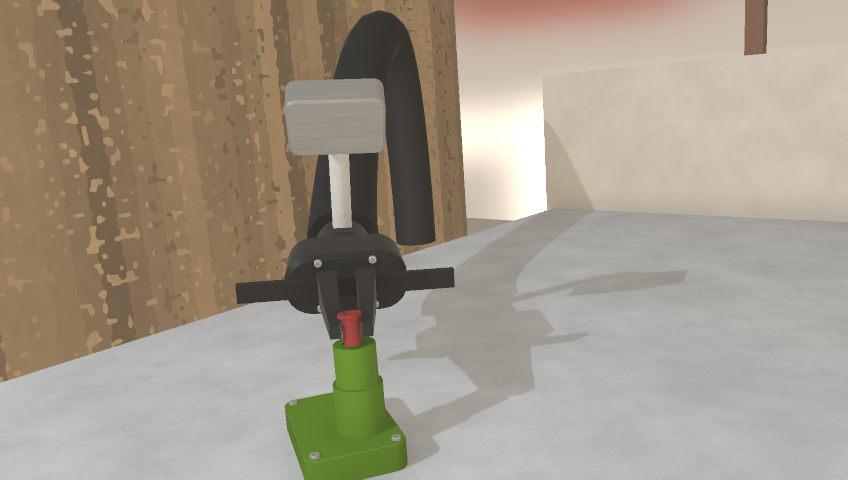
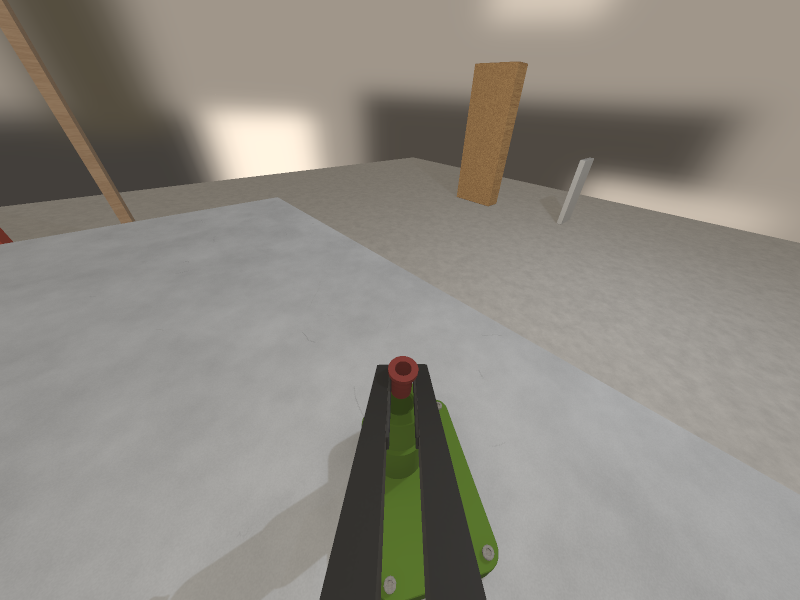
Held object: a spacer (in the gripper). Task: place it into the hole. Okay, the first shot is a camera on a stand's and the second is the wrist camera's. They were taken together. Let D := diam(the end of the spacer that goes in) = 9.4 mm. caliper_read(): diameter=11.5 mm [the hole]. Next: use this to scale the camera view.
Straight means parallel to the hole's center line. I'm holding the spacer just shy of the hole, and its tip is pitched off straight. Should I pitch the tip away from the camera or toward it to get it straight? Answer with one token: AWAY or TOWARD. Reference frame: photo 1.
AWAY
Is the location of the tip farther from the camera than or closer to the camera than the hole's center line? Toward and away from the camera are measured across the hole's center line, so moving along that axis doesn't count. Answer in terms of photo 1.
closer
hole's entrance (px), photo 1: [354, 342]
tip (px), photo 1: [353, 344]
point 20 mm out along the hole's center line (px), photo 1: [350, 306]
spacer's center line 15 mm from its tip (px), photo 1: [349, 316]
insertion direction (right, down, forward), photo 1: [0.07, 0.98, 0.19]
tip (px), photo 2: [401, 389]
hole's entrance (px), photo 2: [399, 401]
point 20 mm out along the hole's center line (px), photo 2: [400, 372]
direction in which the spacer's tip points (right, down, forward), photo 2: [-0.08, 0.75, 0.66]
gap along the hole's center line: 0.11 cm
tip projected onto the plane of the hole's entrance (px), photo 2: [400, 390]
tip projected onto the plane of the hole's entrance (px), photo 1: [353, 346]
